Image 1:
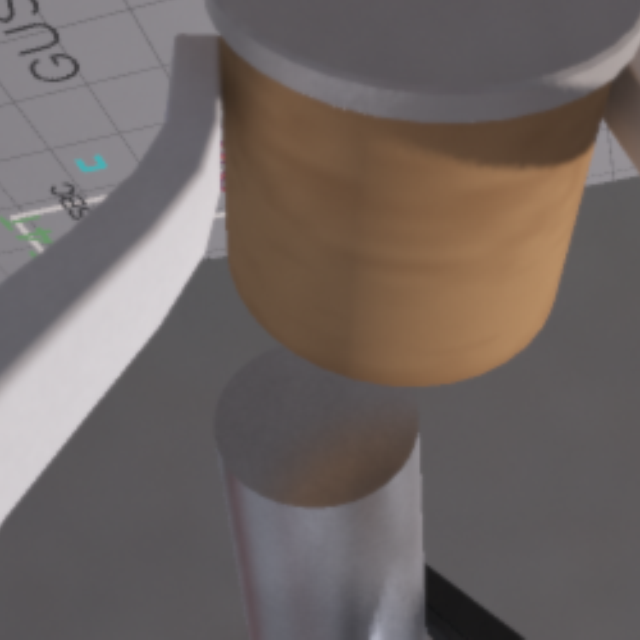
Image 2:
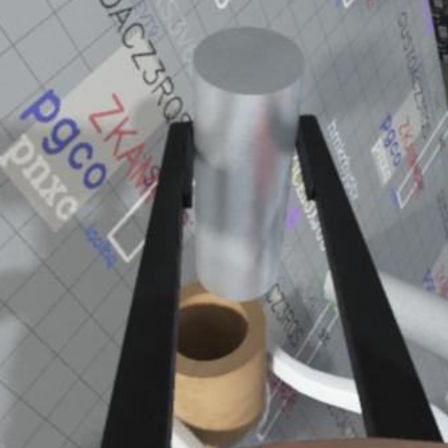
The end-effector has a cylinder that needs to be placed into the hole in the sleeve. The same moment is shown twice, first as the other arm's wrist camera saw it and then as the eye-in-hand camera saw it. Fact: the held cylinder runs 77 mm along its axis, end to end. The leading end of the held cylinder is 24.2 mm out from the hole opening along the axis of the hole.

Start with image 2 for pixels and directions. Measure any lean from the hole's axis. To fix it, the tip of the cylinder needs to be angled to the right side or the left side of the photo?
It needs to be angled to the right side.
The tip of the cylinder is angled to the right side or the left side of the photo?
It is angled to the left side.
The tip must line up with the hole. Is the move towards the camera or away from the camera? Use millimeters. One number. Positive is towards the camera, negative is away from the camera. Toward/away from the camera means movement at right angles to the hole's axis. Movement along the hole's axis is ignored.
1.7
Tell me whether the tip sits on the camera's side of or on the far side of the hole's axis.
far side
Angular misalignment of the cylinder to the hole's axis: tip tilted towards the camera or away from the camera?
away
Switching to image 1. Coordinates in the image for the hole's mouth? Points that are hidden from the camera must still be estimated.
(388, 244)
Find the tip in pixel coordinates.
(314, 416)
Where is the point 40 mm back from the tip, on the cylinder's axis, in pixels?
(335, 613)
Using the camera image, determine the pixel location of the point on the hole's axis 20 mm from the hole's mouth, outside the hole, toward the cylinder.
(377, 352)
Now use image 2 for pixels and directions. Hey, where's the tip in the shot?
(238, 263)
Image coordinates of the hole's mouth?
(207, 325)
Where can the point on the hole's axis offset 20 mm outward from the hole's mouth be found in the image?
(205, 280)
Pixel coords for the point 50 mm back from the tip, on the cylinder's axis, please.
(244, 145)
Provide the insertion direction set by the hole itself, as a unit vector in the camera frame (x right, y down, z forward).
[-0.01, 0.87, 0.49]
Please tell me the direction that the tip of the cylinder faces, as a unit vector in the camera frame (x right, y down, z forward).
[-0.07, 0.78, 0.63]
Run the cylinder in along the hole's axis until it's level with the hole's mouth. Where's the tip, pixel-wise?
(239, 318)
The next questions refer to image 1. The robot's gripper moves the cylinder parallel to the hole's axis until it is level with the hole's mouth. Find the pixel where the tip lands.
(321, 287)
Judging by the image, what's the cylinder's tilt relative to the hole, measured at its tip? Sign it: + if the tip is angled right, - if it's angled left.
-7°
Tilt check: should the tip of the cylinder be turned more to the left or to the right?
right
